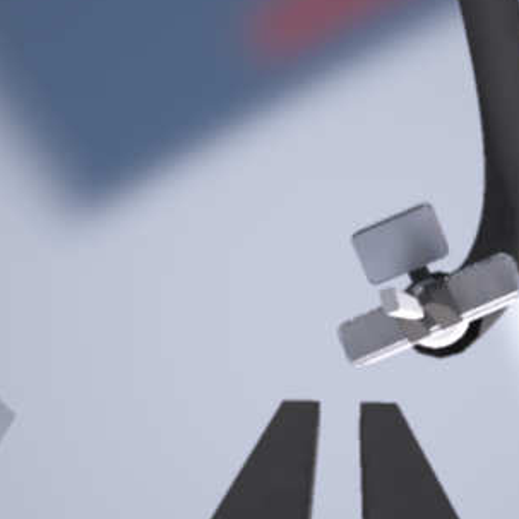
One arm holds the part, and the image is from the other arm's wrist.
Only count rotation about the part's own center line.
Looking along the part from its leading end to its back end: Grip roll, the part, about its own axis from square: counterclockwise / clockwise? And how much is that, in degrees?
Clockwise, 8 degrees

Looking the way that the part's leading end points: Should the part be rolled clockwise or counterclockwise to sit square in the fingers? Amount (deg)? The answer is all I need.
Clockwise, 8 degrees
